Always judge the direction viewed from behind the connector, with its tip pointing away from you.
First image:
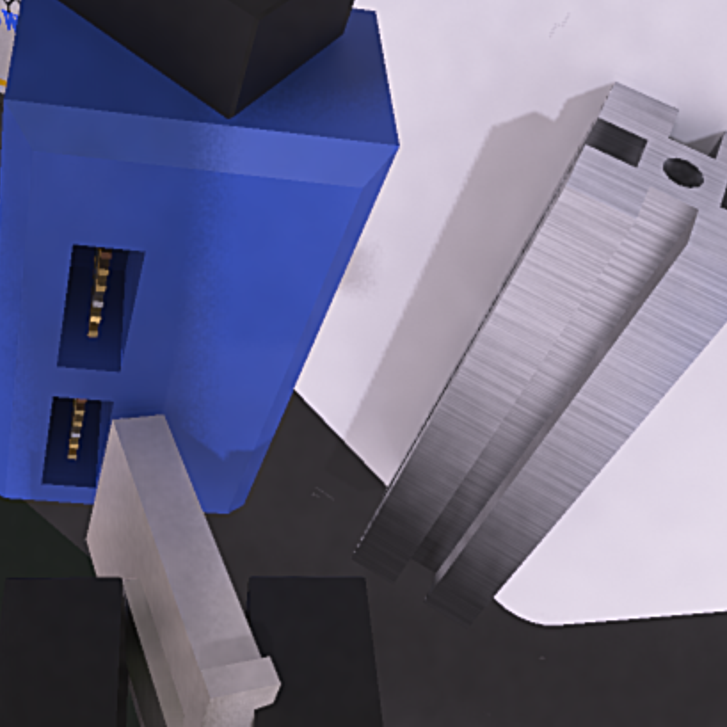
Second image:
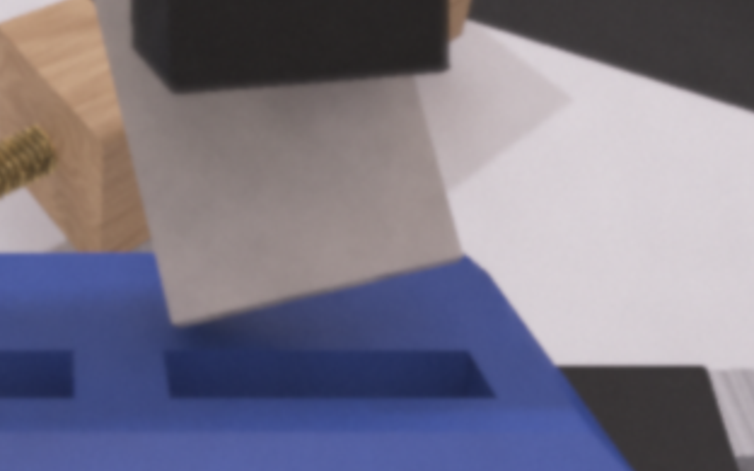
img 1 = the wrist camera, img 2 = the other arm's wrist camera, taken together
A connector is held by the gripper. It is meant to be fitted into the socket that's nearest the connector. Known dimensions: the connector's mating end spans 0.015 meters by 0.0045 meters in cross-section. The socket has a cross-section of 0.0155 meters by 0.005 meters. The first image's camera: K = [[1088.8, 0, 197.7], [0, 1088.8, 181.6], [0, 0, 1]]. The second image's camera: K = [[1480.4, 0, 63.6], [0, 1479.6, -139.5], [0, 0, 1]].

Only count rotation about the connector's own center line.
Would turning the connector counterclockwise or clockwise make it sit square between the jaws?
counterclockwise

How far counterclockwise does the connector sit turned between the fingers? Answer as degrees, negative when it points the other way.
-11.7
